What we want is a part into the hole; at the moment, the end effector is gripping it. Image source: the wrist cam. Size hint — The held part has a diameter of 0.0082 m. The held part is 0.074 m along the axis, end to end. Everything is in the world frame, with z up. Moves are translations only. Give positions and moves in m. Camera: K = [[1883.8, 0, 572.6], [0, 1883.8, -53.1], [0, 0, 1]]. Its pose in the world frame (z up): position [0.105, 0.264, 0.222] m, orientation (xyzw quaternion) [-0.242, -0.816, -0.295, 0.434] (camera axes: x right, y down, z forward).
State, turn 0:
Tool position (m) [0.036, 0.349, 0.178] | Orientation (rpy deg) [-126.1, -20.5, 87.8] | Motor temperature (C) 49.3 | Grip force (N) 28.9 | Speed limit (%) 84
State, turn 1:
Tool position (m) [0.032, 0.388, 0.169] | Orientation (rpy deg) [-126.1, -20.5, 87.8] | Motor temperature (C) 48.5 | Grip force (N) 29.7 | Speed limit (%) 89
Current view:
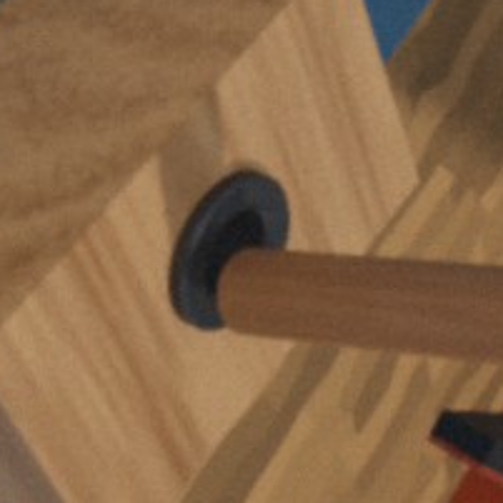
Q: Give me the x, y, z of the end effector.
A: [0.032, 0.388, 0.169]
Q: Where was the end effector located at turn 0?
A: [0.036, 0.349, 0.178]
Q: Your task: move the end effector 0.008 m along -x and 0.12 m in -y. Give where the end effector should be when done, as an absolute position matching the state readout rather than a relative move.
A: [0.024, 0.268, 0.169]
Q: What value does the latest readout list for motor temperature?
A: 48.5 C
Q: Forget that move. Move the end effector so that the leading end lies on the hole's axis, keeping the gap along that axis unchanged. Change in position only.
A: [-0.003, 0.000, 0.000]
